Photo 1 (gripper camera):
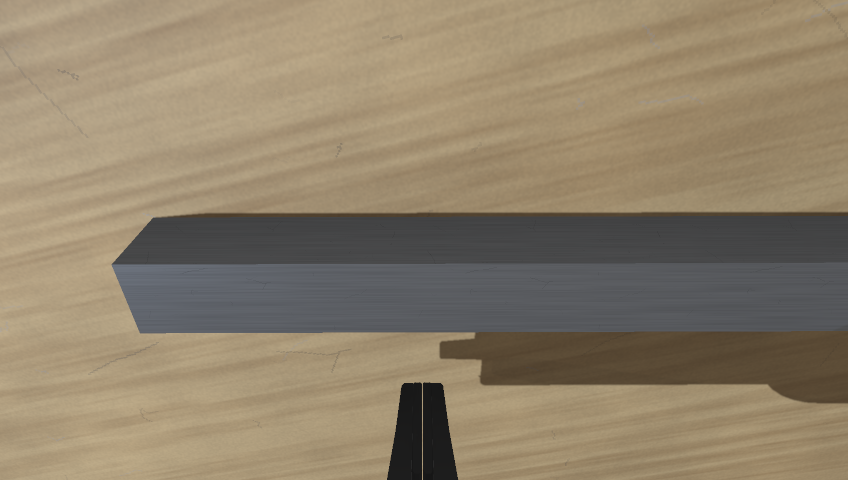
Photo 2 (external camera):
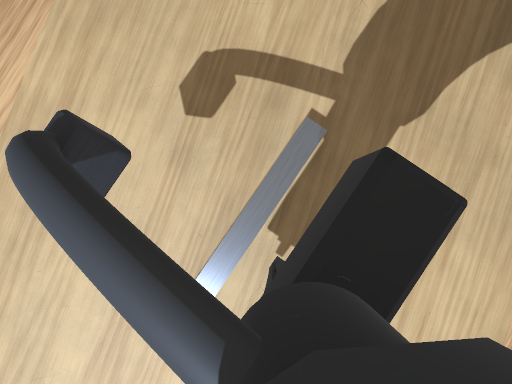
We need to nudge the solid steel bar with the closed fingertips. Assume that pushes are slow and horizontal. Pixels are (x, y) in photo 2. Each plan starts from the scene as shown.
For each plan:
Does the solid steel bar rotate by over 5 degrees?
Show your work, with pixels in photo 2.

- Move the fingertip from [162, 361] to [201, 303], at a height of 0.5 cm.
Center of mass: [254, 215]
Looking along the push, its line passes 0.4 cm right of the center of mass.
That leaves almost no lever to turn it.
Answer: No.

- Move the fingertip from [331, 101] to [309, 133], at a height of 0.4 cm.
Center of mass: [254, 215]
The line of the push goes through the center of mass.
That leaves almost no lever to turn it.
Answer: No.

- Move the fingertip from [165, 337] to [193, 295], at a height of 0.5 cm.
Center of mass: [254, 215]
Looking along the push, its line passes 0.4 cm left of the center of mass.
That leaves almost no lever to turn it.
Answer: No.

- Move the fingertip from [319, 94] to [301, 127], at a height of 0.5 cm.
Center of mass: [254, 215]
The line of the push goes through the center of mass.
That leaves almost no lever to turn it.
Answer: No.
